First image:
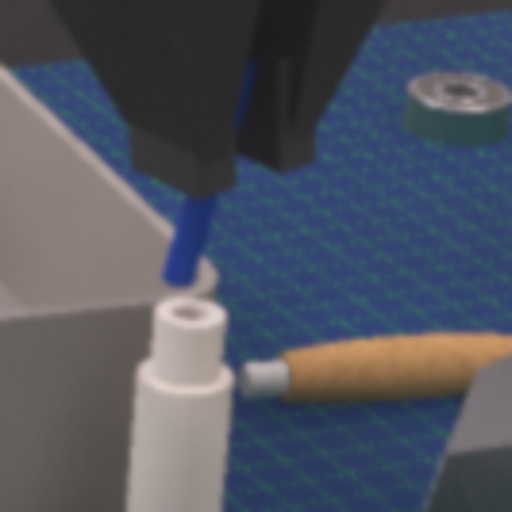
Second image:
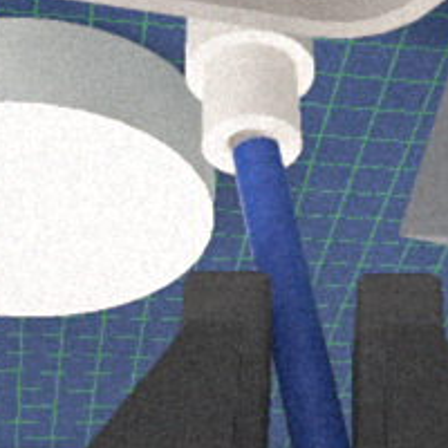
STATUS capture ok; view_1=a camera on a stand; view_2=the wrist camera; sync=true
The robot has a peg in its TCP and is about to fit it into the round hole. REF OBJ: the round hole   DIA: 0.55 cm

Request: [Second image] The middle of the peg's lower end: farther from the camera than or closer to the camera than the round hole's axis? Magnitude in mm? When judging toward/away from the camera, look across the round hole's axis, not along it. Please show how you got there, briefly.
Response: The second image: tip at (254, 145), round hole at (252, 146)
The first image: tip at (176, 283), round hole at (190, 312)
Let g be the gap along the axis, d the offset away from the second image's camera, and s the offset to the right in the second image
s ≈ 0.3 mm
In the second image it looks -0.1 mm out along the axis: 0.79 g + 0.61 d = -0.1
In the first image it looks 4.3 mm out along the axis: 0.92 g - 0.3 d + 0.26 s = 4.3
Solving: g = 3.2 mm, d = -4.3 mm
Answer: 4.3 mm closer

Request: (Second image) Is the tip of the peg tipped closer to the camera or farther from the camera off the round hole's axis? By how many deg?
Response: 5° closer

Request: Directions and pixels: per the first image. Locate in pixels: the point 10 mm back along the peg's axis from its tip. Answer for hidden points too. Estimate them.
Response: (192, 226)

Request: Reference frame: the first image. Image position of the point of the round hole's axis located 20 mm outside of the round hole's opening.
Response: (200, 194)

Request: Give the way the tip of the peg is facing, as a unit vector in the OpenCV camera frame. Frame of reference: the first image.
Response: [-0.26, 0.86, 0.44]

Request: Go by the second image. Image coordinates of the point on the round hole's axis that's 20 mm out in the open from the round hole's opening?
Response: (255, 304)

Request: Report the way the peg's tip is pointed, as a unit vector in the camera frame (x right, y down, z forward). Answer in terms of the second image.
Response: [-0.25, -0.78, 0.58]

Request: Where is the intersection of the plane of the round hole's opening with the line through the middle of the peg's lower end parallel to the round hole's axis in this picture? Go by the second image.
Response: (253, 121)

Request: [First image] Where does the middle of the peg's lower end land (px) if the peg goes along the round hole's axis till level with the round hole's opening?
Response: (174, 302)

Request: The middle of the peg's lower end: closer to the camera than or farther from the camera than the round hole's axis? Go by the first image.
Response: Farther

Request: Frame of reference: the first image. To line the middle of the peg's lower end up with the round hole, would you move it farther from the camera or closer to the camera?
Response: Closer
